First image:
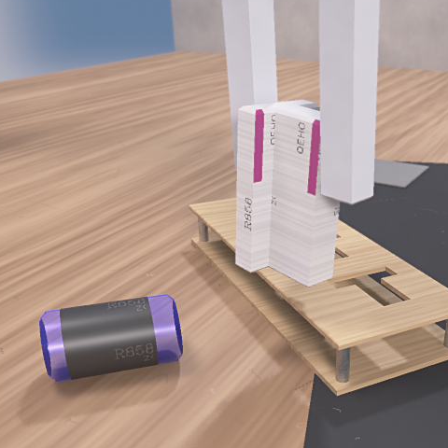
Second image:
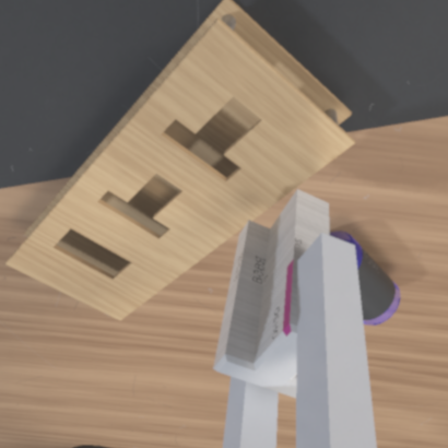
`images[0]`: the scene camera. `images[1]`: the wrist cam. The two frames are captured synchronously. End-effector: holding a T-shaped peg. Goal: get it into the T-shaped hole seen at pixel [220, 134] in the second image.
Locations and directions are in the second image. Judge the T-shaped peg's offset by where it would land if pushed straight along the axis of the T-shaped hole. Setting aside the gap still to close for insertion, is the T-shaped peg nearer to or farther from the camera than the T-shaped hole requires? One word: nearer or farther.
farther
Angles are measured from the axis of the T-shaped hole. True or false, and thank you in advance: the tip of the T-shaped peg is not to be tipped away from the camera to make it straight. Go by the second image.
True
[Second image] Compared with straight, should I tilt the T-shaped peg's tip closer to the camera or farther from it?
Closer to the camera.
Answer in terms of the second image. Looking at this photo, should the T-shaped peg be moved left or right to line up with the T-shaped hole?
It should be moved left.
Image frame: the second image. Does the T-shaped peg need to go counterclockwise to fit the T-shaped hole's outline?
No
